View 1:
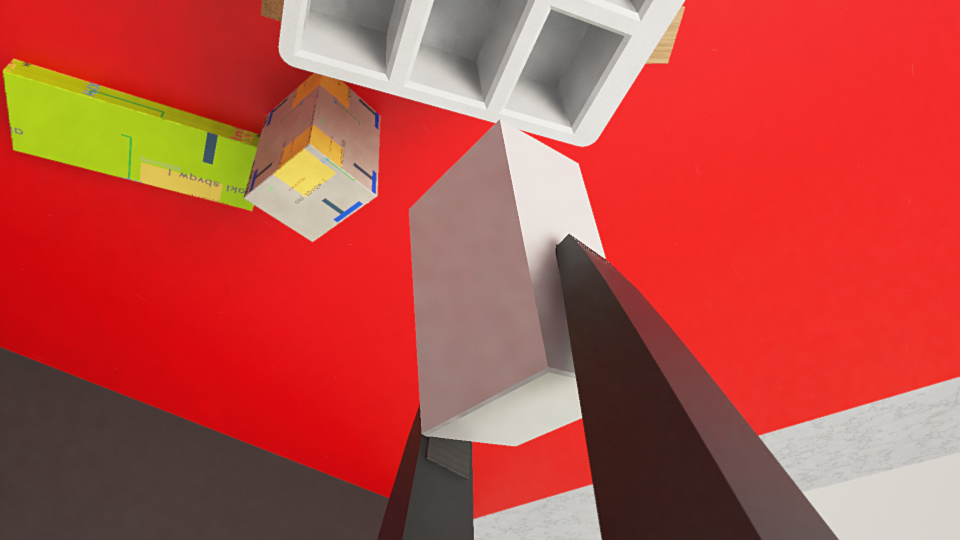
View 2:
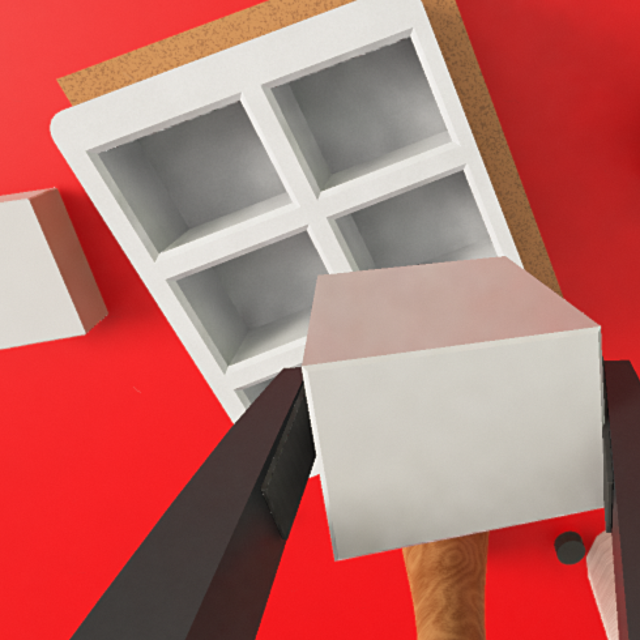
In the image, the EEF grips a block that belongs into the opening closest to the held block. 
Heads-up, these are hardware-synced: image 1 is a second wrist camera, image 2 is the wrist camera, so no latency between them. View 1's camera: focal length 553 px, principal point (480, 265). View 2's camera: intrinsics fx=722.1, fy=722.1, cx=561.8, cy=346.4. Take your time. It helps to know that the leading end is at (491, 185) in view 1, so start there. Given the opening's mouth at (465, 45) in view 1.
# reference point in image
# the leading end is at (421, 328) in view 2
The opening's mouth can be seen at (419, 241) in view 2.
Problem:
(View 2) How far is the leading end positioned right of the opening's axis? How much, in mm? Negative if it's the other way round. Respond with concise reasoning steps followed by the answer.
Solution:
Leading end at (421, 328), opening at (419, 241)
Gap along the axis ≈ 87.6 mm
Pushed straight in, it lands at (418, 240)
Its miss has a component of 1.0 px left
Scale that way ≈ 2.88 px/mm
Offset = 1.0 / 2.88 = 0.3 mm
Answer: -0.3
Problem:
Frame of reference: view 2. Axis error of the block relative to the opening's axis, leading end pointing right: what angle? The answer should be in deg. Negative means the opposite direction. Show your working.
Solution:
Leading end at (421, 328)
50 mm back along its center line: (449, 396)
If it were straight, that would be at (425, 426)
The difference has a component of 26.7 px right
At about 5.66 px/mm, that's 26.7 / 5.66 = 4.7 mm
Its rear end leans asin(4.7 / 50) = 5° that way, so its leading end points left
Answer: -5
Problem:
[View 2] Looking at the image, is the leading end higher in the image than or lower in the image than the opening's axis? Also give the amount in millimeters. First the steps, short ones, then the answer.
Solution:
Leading end at (421, 328), opening at (419, 241)
Gap along the axis ≈ 87.6 mm
Pushed straight in, it lands at (418, 240)
Its miss has a component of 1.8 px up in the image
Scale that way ≈ 2.78 px/mm
Offset = 1.8 / 2.78 = 0.6 mm
Answer: Higher, 0.6 mm
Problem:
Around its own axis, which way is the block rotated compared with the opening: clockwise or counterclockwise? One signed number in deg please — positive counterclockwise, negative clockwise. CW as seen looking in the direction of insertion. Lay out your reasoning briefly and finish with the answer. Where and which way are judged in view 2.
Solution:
Across its leading end, its midline runs from (331, 339) to (507, 317)
Matched to the opening, that would run from (339, 364) to (501, 293)
So it's rolled about 17° clockwise
Answer: -17
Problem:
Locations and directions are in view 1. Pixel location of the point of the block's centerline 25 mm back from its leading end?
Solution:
(502, 252)
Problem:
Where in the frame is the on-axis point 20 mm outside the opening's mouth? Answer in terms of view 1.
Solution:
(470, 70)
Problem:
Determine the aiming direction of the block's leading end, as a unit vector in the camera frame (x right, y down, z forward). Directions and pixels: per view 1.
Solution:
[-0.11, -0.83, 0.54]
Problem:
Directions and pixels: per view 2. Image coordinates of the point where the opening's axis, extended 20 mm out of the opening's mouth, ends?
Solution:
(420, 256)
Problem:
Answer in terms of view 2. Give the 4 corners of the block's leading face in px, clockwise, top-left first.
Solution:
(321, 277), (502, 258), (511, 373), (340, 398)
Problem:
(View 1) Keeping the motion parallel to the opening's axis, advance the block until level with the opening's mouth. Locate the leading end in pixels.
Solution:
(467, 45)
